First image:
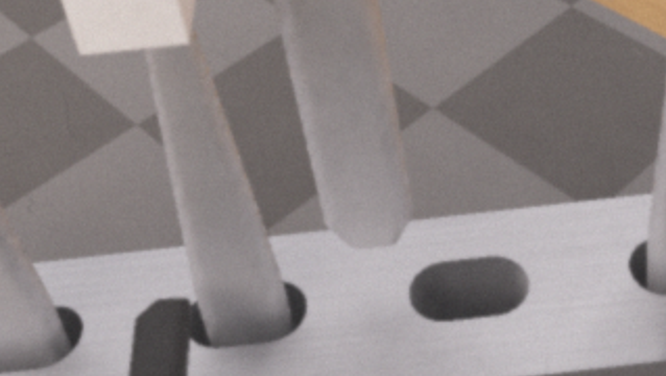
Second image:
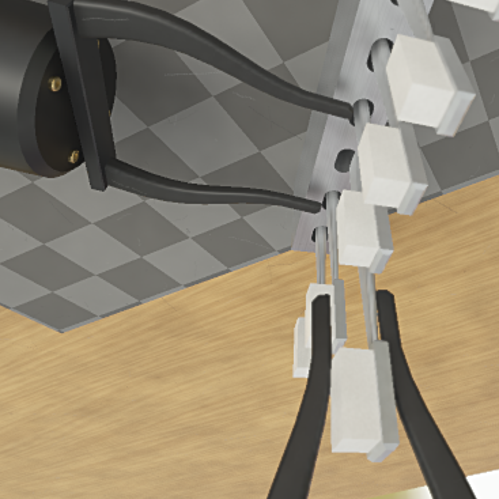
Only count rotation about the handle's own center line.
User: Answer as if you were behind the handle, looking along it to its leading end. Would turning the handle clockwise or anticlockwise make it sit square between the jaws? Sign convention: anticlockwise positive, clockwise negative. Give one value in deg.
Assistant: 19.0
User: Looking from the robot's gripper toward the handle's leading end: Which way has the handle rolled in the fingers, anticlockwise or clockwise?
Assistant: clockwise
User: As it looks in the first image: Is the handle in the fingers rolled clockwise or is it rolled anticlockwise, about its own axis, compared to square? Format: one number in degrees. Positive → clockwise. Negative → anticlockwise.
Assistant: 19.0
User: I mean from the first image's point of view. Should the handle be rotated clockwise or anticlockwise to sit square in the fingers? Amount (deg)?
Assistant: 19.0 degrees anticlockwise
